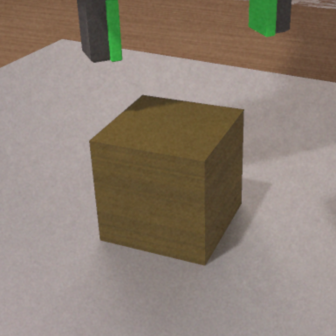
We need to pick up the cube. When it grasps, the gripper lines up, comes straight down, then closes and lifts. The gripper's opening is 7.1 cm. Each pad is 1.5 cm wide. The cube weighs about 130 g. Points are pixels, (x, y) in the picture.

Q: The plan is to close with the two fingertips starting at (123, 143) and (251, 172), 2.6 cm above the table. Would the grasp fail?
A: No.
